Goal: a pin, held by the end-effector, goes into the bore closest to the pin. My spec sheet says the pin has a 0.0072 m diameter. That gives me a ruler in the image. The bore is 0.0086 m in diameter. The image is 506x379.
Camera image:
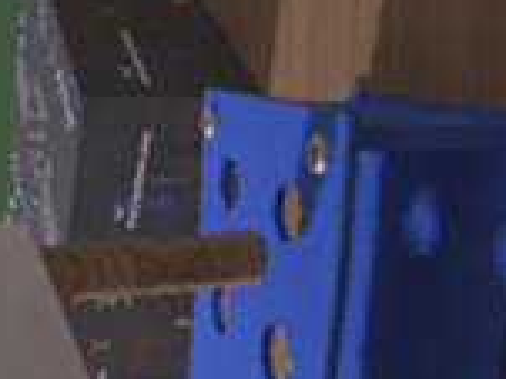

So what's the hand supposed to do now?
Swing the pin's rear end 3.1 degrees up in the image and 3.3 degrees toward the camera, pivoting on its tip. Shift the pin 5.6 mm up in the image. Then push it straight in.
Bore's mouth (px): (285, 211)
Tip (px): (261, 255)
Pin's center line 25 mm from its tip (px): (73, 271)
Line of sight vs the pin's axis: 71.0 degrees
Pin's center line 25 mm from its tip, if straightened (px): (74, 260)
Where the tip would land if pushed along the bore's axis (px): (288, 253)
